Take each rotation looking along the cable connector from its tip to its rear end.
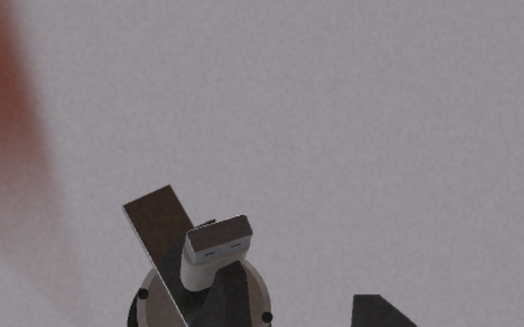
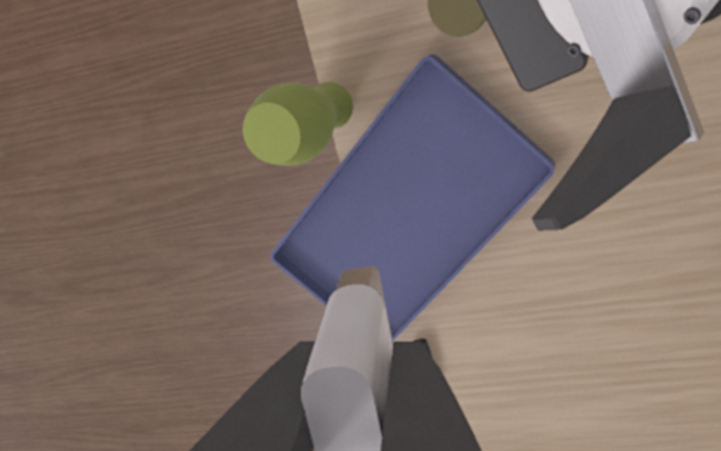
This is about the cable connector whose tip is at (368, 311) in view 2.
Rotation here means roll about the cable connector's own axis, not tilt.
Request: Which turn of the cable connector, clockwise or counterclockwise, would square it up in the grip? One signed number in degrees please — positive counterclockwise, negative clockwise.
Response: 8.6
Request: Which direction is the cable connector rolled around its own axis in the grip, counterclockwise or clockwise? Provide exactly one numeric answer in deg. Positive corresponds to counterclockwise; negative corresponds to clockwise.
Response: -8.6
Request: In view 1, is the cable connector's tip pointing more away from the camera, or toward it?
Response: toward
